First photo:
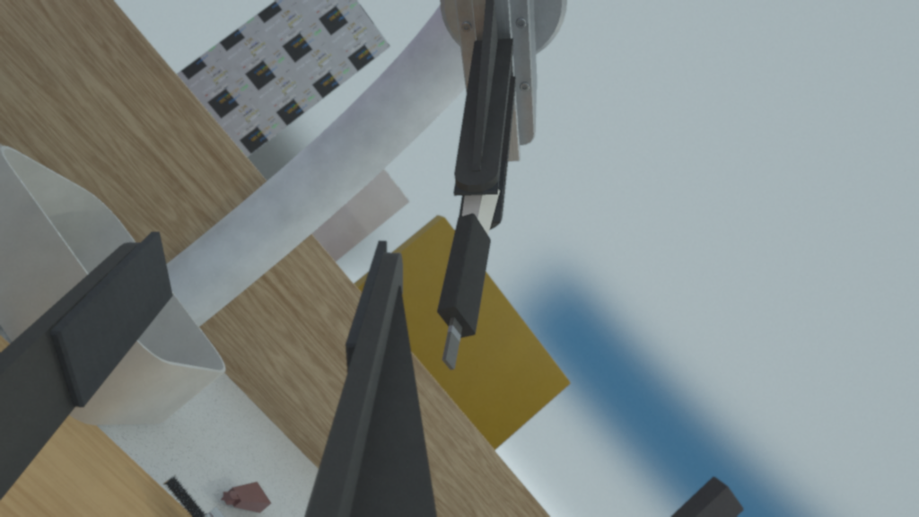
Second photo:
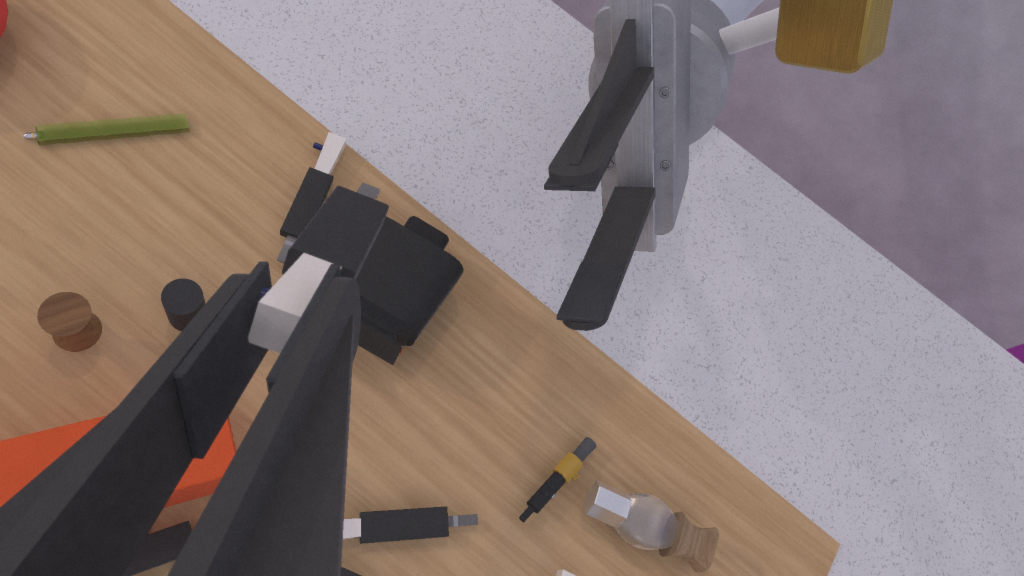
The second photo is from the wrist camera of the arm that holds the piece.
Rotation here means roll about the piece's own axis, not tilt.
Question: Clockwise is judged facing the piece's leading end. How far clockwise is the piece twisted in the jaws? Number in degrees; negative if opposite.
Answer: -21
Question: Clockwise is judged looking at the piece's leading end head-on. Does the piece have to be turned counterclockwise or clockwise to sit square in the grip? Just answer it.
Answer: Clockwise
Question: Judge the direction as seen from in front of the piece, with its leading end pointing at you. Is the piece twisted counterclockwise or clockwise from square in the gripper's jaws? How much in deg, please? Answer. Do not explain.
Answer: Counterclockwise, 21°
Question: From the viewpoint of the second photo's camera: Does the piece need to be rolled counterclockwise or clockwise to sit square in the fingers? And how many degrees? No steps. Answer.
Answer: Counterclockwise, 21°
